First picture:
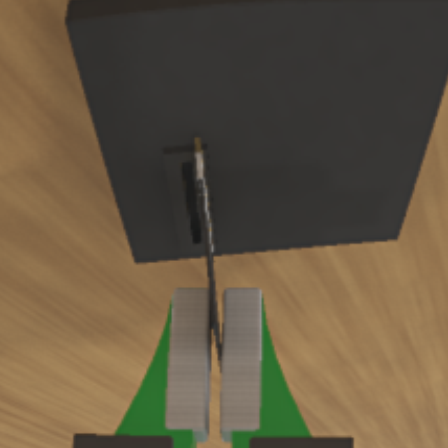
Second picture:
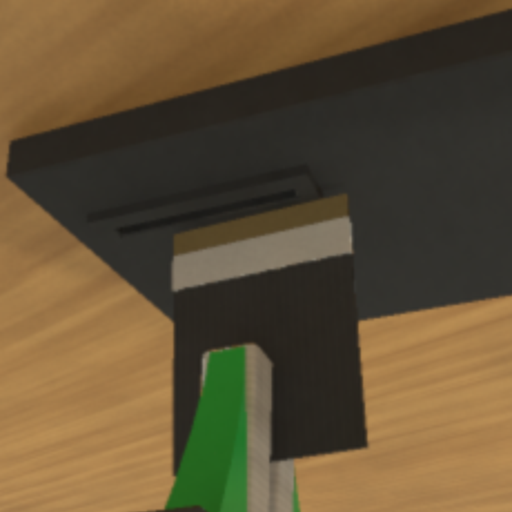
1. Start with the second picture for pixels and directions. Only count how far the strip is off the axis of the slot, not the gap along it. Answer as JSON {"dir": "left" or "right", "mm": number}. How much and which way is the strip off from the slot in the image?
{"dir": "right", "mm": 8.3}

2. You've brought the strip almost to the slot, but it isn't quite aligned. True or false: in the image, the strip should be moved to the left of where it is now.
True
